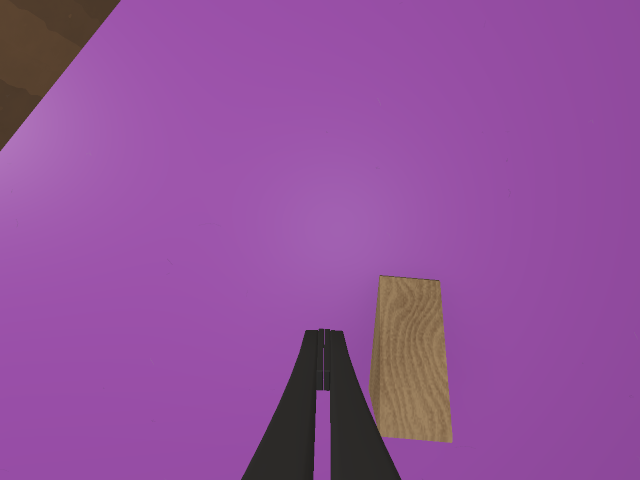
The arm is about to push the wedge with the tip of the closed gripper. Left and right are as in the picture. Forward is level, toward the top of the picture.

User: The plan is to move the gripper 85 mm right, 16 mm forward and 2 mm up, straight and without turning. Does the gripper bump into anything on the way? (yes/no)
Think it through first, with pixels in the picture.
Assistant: Path of the gripper's tip: (324, 337) to (520, 303)
Height above the table: 25 mm to 27 mm
Nothing is in the way.
Answer: no

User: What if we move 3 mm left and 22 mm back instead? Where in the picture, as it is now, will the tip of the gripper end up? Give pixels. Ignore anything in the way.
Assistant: (317, 385)

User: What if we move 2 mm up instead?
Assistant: (324, 338)

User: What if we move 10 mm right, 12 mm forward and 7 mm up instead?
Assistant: (347, 315)

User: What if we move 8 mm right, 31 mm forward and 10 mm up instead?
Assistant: (343, 271)
